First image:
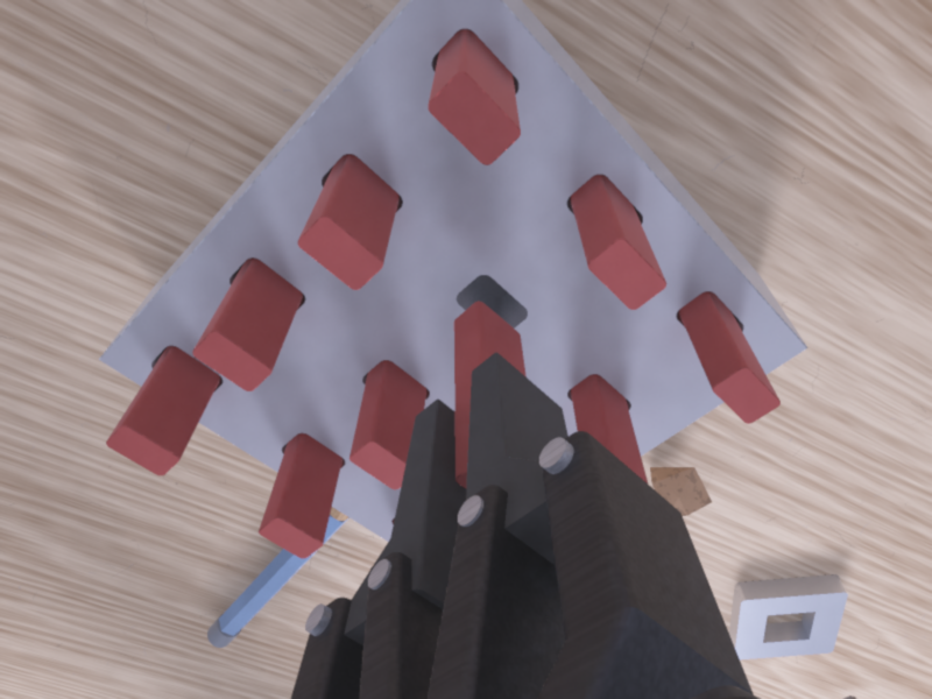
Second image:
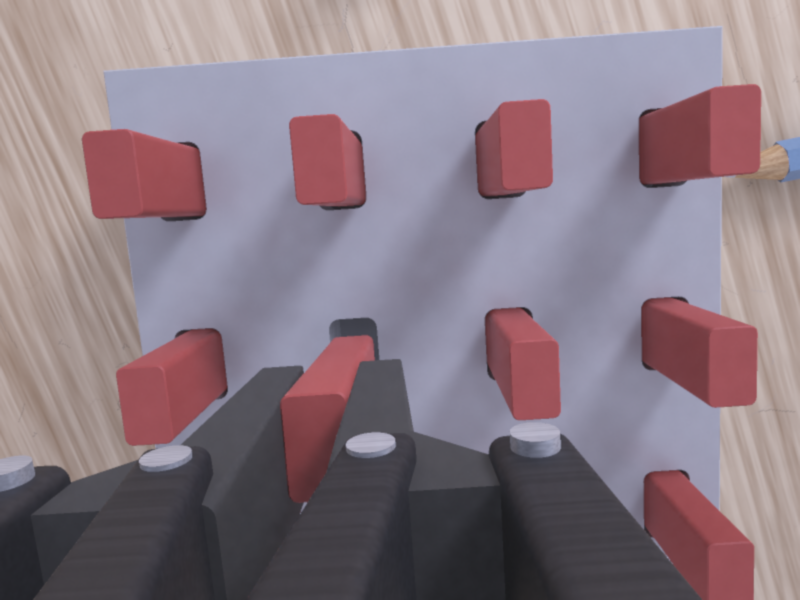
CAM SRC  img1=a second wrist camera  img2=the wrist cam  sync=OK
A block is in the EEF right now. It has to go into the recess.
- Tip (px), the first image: (487, 328)
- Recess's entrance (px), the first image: (492, 306)
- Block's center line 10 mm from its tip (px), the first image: (489, 355)
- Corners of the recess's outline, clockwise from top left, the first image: (452, 298), (484, 270), (532, 313), (500, 339)
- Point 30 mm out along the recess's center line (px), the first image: (494, 381)
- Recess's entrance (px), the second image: (355, 354)
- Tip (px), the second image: (354, 370)
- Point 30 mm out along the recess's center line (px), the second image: (338, 394)
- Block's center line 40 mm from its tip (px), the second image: (326, 428)
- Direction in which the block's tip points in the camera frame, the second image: [0.00, -0.10, 1.00]
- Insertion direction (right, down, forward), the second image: [0.00, -0.15, 0.99]
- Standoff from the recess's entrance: 10.3 mm
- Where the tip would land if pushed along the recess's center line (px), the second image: (358, 358)
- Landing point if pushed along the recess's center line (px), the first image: (487, 305)

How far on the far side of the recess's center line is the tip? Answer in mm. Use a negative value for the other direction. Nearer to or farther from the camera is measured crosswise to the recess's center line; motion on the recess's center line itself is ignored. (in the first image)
-0.3

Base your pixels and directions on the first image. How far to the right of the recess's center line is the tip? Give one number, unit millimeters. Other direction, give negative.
-1.3

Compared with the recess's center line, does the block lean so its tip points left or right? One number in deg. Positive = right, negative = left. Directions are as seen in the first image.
-2

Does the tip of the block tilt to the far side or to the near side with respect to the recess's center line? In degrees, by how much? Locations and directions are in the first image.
Near side, 2 degrees

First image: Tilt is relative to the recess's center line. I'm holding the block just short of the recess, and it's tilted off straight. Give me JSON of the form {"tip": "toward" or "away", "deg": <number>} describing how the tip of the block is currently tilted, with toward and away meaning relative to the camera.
{"tip": "toward", "deg": 2}
